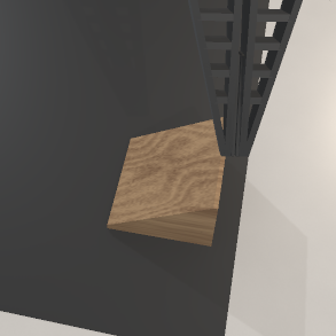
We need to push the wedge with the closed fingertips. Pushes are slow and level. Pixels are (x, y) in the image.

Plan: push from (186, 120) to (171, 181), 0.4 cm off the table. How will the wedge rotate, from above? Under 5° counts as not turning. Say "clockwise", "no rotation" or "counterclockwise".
counterclockwise
